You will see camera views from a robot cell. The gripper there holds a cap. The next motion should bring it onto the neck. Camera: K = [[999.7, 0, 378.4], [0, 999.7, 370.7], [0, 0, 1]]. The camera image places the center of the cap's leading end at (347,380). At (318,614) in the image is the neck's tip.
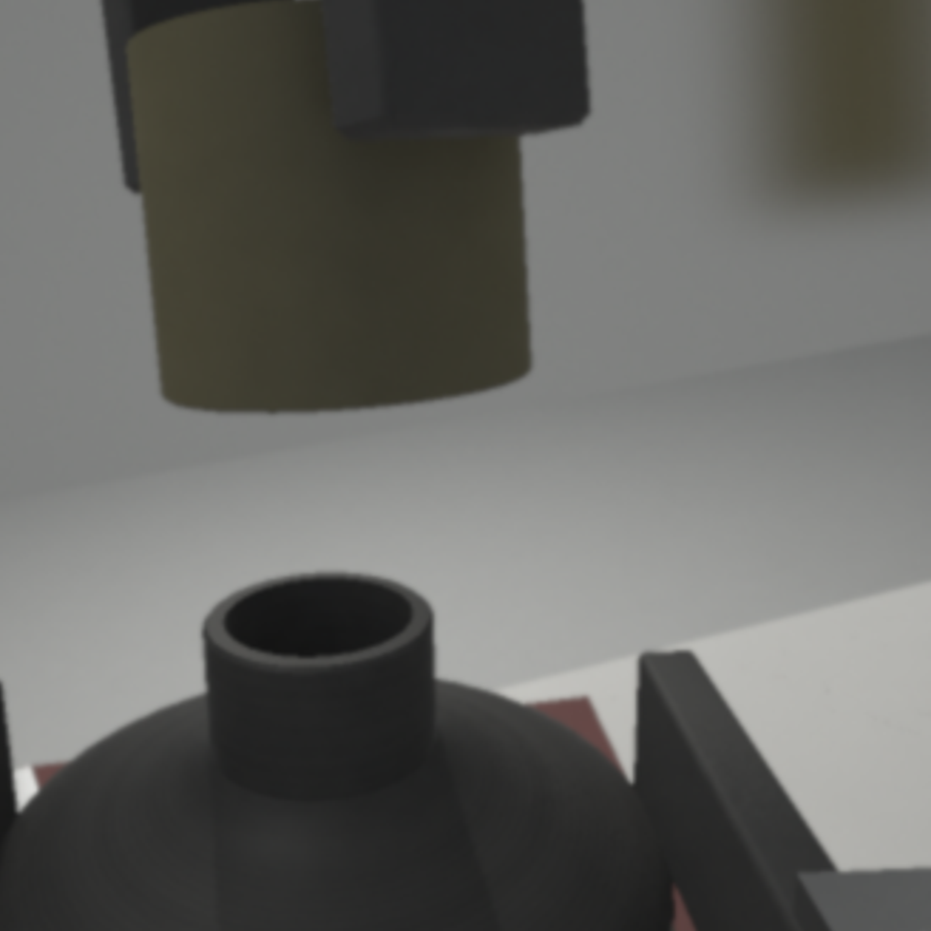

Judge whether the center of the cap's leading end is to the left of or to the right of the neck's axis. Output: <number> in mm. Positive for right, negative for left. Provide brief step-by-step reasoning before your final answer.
Leading end at (347,380), neck at (318,614)
Gap along the axis ≈ 21.7 mm
Pushed straight on, it lands at (357,678)
Its miss has a component of 36.4 px right
Scale that way ≈ 13.02 px/mm
Offset = 36.4 / 13.02 = 2.8 mm
So: 2.8
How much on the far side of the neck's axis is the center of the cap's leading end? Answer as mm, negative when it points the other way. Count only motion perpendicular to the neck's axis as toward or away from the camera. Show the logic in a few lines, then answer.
Leading end at (347,380), neck at (318,614)
Gap along the axis ≈ 21.7 mm
Pushed straight on, it lands at (357,678)
Its miss has a component of 65.8 px to the near side
Scale that way ≈ 5.8 px/mm
Offset = 65.8 / 5.8 = 11.3 mm
So: -11.3
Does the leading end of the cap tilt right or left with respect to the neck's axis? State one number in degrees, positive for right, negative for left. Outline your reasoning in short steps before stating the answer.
Leading end at (347,380)
20 mm back along its center line: (325,76)
If it were straight, that would be at (337,73)
The difference has a component of 12.1 px left
At about 15.54 px/mm, that's 12.1 / 15.54 = 0.8 mm
Its back end leans asin(0.8 / 20) = 2° that way, so its leading end points right
So: 2
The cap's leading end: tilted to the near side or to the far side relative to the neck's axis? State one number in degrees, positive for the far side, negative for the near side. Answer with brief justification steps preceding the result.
If it were straight, the cap would be seen about 79° from end-on
It's seen about 82° from end-on
Its back end leans 82 - 79 = 3° to the far side, so its leading end points to the near side
So: -3
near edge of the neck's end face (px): (318,668)
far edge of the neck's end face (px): (318,570)
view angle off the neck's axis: 66°
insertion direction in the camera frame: [0.03, 0.98, 0.18]
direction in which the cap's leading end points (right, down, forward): [0.07, 0.99, 0.13]
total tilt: 4°
